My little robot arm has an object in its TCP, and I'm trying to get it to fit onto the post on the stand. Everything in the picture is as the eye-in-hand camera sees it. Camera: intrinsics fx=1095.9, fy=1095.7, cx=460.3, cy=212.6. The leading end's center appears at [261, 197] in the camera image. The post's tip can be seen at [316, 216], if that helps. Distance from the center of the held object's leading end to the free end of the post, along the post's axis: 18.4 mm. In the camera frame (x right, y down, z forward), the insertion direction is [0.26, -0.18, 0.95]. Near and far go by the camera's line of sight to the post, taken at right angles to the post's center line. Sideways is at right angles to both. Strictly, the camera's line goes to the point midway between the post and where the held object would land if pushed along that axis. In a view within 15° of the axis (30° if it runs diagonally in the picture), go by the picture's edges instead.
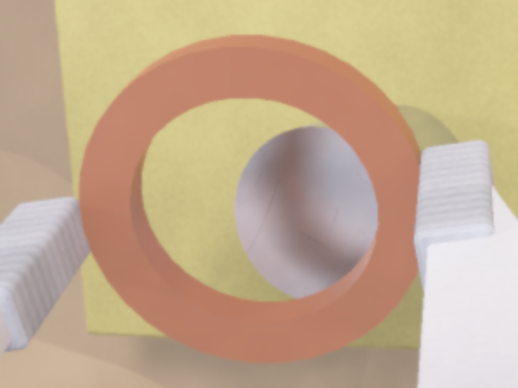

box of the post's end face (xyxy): [234, 127, 401, 302]
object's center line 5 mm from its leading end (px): [254, 215]
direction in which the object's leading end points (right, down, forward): [0.00, -0.42, 0.91]
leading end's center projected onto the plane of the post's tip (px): [320, 175]
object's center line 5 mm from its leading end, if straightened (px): [242, 204]
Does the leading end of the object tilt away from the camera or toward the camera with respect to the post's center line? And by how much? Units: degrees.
away, 8 degrees
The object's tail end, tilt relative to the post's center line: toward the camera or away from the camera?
toward
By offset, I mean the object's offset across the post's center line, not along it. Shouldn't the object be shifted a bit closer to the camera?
No
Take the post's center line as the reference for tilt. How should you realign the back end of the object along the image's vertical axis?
Tilt it up
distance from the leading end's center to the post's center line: 6 mm
